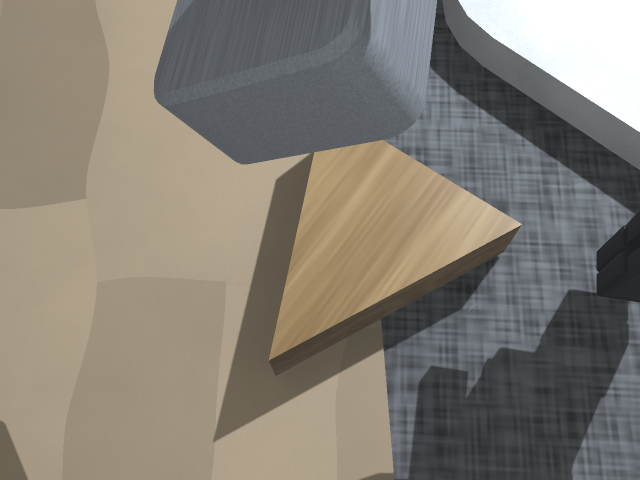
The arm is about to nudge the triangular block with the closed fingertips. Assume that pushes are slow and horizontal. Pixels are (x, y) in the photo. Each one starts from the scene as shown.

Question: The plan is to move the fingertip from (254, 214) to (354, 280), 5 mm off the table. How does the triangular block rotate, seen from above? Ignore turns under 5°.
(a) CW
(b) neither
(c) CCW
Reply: c

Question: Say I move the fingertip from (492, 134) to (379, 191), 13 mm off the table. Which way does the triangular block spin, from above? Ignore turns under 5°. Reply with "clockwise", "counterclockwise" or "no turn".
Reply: counterclockwise

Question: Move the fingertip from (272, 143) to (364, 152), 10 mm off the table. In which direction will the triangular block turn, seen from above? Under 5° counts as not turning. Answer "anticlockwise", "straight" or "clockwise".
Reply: clockwise
